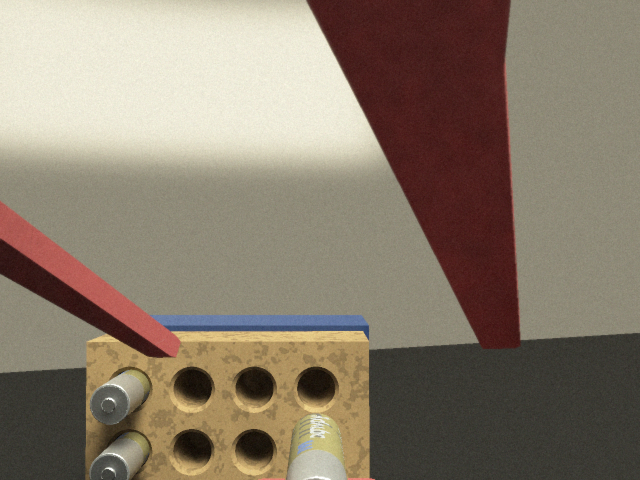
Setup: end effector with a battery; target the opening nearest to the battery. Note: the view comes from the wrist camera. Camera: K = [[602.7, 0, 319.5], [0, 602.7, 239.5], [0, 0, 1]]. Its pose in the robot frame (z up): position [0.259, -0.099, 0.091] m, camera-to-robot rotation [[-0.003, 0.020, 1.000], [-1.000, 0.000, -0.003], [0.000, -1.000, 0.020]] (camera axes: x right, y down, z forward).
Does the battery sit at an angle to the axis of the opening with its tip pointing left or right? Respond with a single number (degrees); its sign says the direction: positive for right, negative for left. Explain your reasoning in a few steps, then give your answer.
Tip at (316, 437)
20 mm back along its center line: (316, 461)
If it were straight, that would be at (316, 461)
The difference has a component of 0.0 px right
At about 3.9 px/mm, that's 0.0 / 3.9 = 0.0 mm
Its rear end leans asin(0.0 / 20) = 0° that way
Answer: 0
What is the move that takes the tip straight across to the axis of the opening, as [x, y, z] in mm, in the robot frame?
[0.0, 0.1, 0.0]
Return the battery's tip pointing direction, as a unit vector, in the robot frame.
[1.00, 0.00, 0.00]
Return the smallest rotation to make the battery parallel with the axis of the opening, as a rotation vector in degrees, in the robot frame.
[0, 0, 0]
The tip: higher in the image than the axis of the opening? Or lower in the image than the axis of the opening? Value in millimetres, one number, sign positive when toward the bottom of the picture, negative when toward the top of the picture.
0.0
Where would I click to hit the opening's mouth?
(316, 389)
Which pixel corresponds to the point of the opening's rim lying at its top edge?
(316, 370)
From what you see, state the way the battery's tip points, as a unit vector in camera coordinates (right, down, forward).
[-0.01, 0.02, 1.00]
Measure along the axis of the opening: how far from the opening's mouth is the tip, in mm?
Hard to tell from nearly end-on: probably 46 to 71 mm. A side view would settle it.
